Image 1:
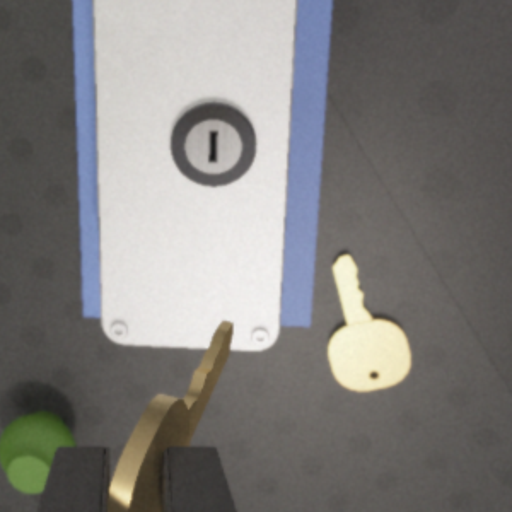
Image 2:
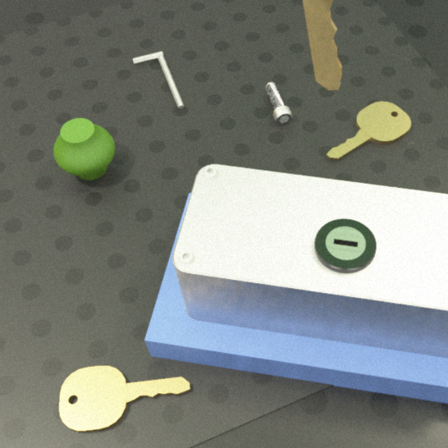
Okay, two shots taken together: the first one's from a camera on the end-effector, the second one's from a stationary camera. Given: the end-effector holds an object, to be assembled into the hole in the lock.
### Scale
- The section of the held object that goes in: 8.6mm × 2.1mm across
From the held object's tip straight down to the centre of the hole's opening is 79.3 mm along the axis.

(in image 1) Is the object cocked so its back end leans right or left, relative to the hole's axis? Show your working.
Tip at [228, 326]
30 mm back along its center line: [170, 448]
If it were straight, that would be at [225, 421]
The difference has a component of 52.7 px left
At about 6.48 px/mm, that's 52.7 / 6.48 = 8.1 mm
Its back end leans asin(8.1 / 30) = 16° that way, so its tip points right
So: Left

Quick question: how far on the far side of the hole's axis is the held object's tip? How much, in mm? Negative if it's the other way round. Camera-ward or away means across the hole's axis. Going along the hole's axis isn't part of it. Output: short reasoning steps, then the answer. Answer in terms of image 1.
Image 1: tip at [228, 326], hole at [213, 147]
Image 2: tip at [334, 88], hole at [345, 243]
Let g be the gap along the axis, d the offset away from image 1's camera, and s the offset to the right in image 1
s ≈ 5.9 mm
In image 1 it looks 32.2 mm out along the axis: 0.3 g + 0.95 d - 0.04 s = 32.2
In image 2 it looks 39.3 mm out along the axis: 0.56 g + 0.02 d - 0.83 s = 39.3
Solving: g = 78.6 mm, d = 9.3 mm
So: 9.3

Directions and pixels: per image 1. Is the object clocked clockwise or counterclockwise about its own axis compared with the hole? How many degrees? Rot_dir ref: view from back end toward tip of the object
0 deg

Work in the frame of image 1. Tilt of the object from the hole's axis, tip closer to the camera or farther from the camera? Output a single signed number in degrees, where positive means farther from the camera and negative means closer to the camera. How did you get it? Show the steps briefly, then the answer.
Tip at [228, 326]
30 mm back along its center line: [170, 448]
If it were straight, that would be at [225, 421]
The difference has a component of 39.8 px farther from the camera
At about 5.42 px/mm, that's 39.8 / 5.42 = 7.3 mm
Its back end leans asin(7.3 / 30) = 14° that way, so its tip points closer to the camera
So: -14

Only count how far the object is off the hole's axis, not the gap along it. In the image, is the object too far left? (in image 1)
No

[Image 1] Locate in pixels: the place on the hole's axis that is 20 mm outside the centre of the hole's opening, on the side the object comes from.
[210, 171]

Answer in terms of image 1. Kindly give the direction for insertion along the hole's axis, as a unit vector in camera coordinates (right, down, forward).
[0.11, -0.36, 0.93]

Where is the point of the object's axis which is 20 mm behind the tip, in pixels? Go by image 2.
[323, 12]

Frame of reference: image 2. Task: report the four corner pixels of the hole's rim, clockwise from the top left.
[334, 238], [358, 242], [357, 247], [333, 244]

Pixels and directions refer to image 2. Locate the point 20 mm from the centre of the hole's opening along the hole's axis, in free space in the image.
[350, 210]

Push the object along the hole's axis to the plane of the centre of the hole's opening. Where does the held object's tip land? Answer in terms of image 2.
[318, 252]

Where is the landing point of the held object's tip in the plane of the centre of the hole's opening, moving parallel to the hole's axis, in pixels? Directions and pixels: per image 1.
[233, 181]

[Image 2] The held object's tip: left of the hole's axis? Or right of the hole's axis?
Left

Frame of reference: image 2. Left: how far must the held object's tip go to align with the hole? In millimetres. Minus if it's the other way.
-9.4
